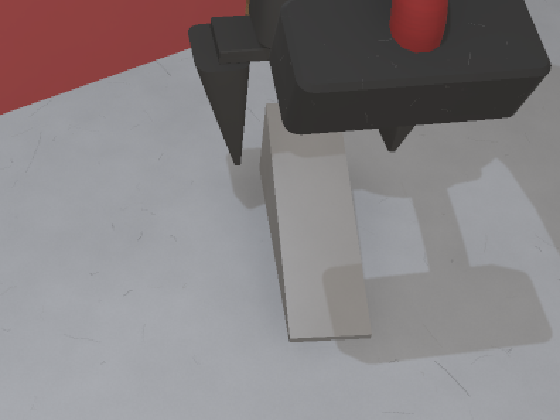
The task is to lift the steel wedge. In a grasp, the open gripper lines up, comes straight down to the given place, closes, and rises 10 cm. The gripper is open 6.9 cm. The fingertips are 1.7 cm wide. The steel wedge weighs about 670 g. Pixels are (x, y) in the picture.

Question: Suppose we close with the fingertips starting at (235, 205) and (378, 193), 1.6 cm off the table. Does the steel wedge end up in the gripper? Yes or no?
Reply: Yes
